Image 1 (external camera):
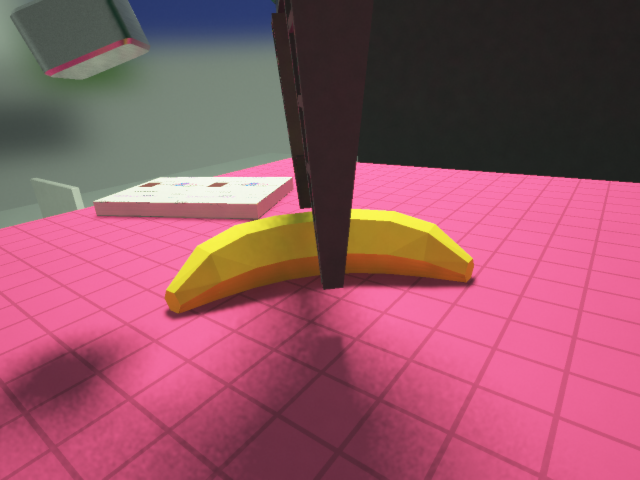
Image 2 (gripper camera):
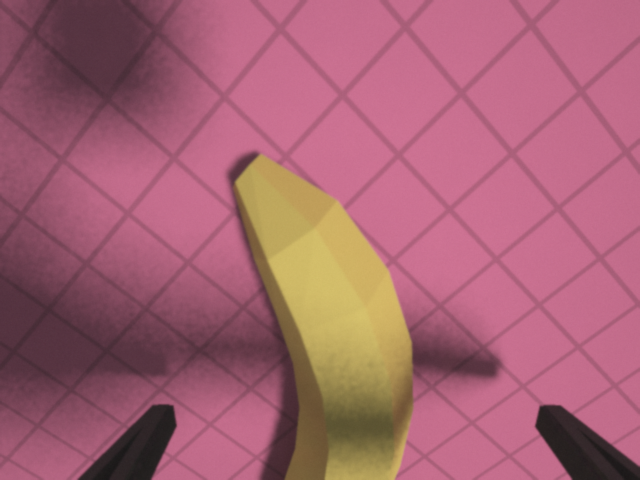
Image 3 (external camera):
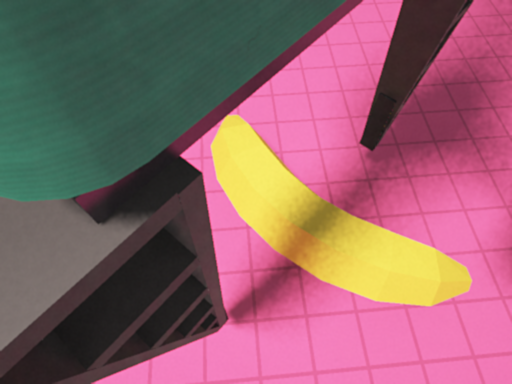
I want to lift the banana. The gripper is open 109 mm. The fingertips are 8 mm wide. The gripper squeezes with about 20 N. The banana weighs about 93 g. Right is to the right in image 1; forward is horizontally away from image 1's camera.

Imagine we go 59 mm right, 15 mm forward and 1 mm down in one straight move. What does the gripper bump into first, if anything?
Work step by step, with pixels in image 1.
Path of the gripper's tip: [315, 236] to [418, 224]
Height above the table: 19 mm to 18 mm
Nothing is in the way.
Answer: Nothing
